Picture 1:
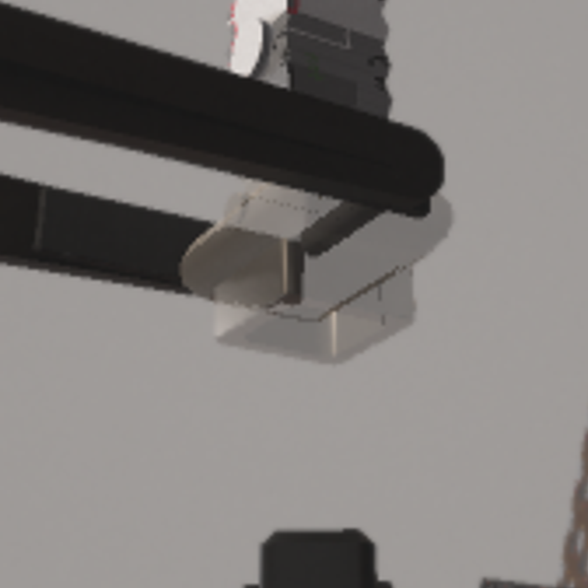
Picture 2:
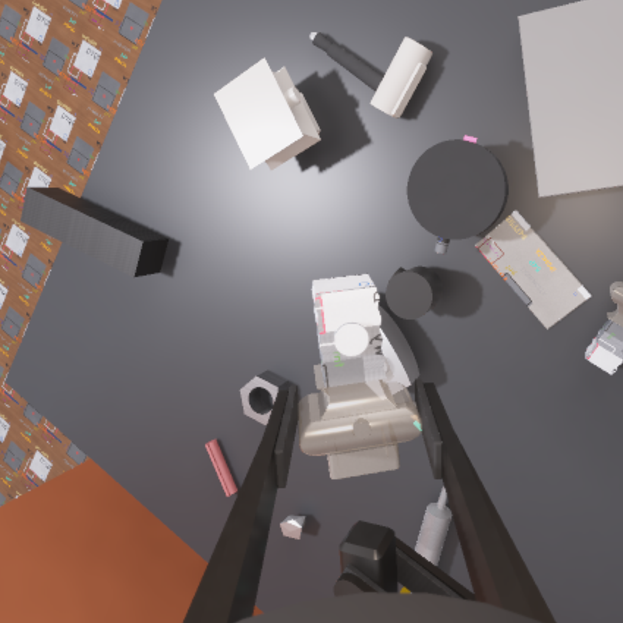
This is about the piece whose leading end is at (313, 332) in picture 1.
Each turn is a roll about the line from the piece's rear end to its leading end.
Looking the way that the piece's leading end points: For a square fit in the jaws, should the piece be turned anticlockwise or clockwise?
clockwise
